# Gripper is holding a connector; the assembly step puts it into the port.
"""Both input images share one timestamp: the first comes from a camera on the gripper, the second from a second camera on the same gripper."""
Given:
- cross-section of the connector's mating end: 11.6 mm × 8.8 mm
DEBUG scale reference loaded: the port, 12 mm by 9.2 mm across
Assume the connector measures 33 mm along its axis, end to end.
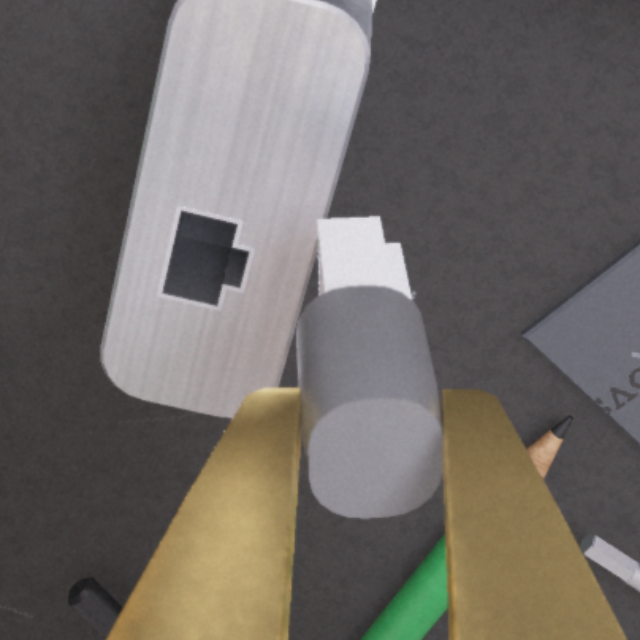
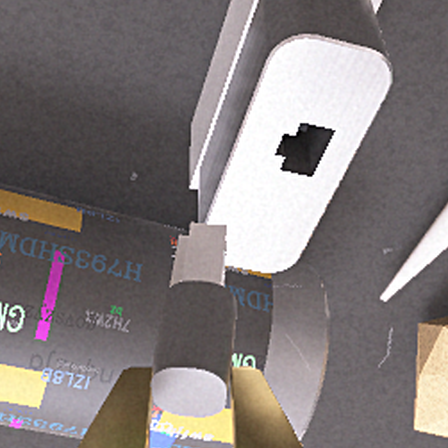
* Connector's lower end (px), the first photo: (348, 264)
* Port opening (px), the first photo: (199, 259)
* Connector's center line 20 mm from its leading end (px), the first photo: (363, 371)
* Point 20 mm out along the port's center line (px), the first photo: (176, 348)
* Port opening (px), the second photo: (306, 150)
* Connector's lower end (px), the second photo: (208, 245)
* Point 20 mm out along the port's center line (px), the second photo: (317, 222)
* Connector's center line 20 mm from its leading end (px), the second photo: (197, 328)
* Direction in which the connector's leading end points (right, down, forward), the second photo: [0.10, -0.72, 0.69]
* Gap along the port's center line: 17 mm
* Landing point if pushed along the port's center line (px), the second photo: (208, 185)
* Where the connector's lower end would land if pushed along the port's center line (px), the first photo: (352, 193)
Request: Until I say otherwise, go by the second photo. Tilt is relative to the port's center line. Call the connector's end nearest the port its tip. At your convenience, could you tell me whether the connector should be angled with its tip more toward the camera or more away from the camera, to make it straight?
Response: Toward
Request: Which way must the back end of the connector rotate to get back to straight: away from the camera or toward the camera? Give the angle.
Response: Away from the camera, 2°
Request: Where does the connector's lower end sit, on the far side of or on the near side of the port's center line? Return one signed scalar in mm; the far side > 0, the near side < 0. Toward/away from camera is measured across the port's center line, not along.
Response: 7
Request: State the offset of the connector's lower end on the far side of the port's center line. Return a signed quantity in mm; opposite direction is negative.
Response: 7
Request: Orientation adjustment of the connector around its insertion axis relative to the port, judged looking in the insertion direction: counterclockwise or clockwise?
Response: clockwise
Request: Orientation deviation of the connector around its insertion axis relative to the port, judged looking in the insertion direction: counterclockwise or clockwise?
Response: counterclockwise
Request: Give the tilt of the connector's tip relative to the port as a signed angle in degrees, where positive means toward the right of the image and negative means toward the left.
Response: +5°
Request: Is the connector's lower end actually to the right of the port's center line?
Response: No
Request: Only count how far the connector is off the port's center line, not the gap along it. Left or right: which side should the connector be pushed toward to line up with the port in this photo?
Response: right
